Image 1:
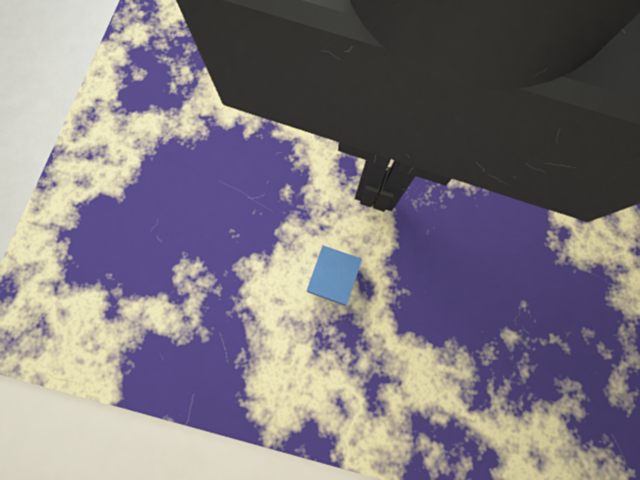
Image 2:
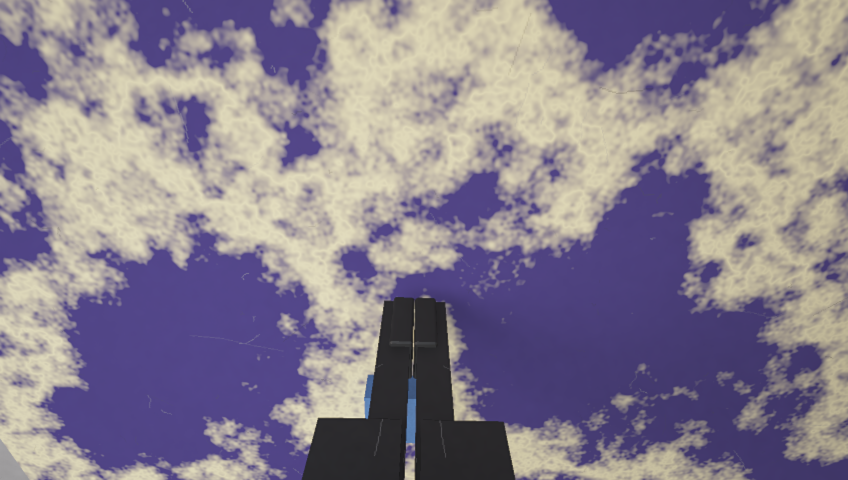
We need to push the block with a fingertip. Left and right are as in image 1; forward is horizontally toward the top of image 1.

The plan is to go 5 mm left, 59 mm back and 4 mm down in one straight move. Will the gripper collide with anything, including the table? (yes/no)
yes
